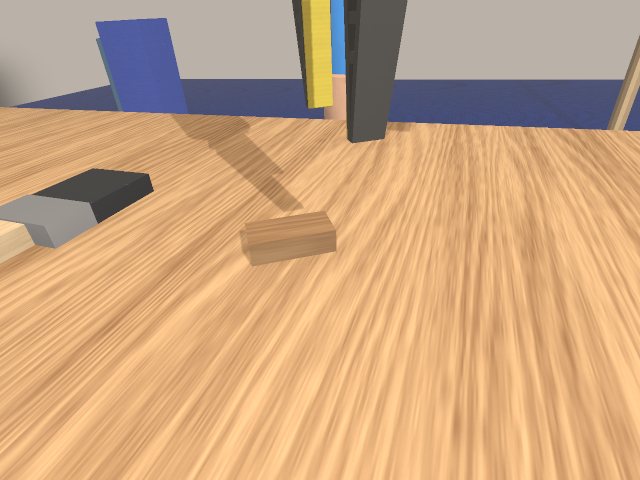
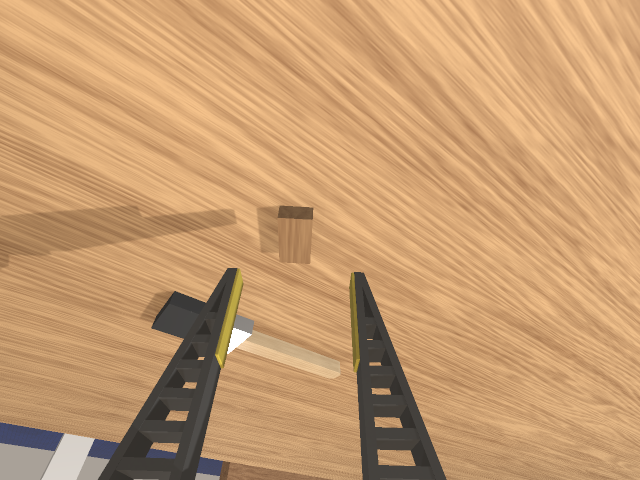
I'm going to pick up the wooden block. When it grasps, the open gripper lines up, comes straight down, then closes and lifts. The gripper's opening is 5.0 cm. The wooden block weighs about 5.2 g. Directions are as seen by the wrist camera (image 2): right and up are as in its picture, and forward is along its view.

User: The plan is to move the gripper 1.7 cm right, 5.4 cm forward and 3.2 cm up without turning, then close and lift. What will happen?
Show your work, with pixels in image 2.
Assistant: Open fingertips: (290, 216) and (370, 219)
Their height above the table: -0.4 cm
Way in: a finger hits the wooden block at (287, 224).
Answer: A finger hits the wooden block on the way in.

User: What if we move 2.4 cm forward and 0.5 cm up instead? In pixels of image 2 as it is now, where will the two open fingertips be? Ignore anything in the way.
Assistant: (253, 261) and (346, 265)

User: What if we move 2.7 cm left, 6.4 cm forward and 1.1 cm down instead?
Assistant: (223, 282) and (299, 284)

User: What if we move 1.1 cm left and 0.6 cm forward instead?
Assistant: (221, 274) and (326, 278)

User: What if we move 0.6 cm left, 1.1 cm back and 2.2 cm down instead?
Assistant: (221, 331) and (338, 335)
